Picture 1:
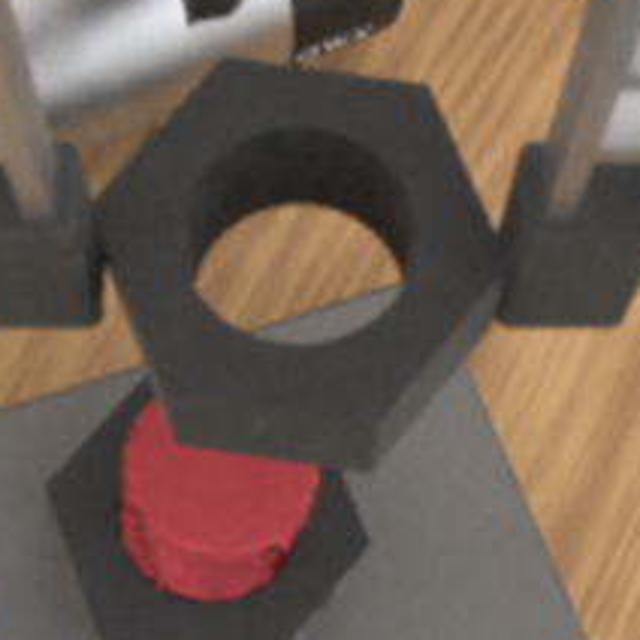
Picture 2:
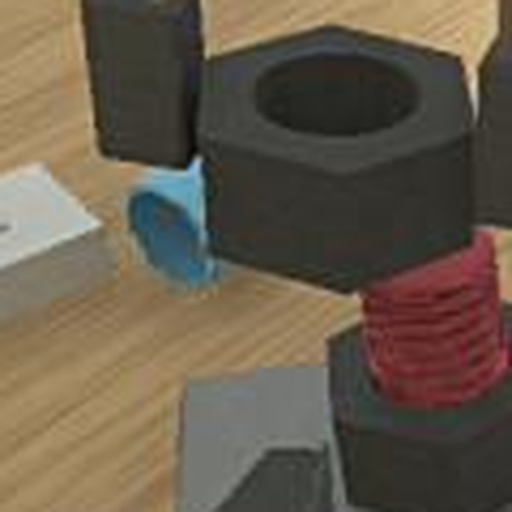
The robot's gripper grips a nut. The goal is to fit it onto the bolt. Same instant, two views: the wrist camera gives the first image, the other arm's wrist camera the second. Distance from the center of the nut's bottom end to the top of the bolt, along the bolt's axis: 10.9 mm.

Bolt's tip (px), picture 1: (222, 462)
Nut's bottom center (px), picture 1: (298, 302)
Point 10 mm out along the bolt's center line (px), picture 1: (233, 422)
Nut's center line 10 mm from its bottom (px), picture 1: (298, 253)
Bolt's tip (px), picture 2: (424, 248)
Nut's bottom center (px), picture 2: (339, 211)
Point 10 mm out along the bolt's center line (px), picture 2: (414, 171)
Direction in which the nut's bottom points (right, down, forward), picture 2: [-0.08, 0.80, 0.59]
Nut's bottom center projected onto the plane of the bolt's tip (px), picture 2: (354, 297)
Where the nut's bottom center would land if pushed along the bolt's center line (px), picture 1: (283, 353)
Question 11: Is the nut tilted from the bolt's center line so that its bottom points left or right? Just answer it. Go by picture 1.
Right
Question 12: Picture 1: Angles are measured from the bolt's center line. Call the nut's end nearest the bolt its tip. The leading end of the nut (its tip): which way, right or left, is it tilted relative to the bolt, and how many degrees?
Right, 6°
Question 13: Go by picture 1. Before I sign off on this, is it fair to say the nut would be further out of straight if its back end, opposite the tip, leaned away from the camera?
No
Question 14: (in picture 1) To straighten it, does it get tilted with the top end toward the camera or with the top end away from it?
Top away
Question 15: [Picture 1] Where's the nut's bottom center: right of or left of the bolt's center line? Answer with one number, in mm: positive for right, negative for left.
2.2
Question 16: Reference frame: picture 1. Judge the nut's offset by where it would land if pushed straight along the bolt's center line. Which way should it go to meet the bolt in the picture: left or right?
Left
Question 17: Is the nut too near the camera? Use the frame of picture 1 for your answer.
No
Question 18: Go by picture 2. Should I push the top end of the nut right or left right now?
Left
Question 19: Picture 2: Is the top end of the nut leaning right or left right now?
Right
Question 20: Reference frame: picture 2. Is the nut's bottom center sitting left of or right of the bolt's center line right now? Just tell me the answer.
Left
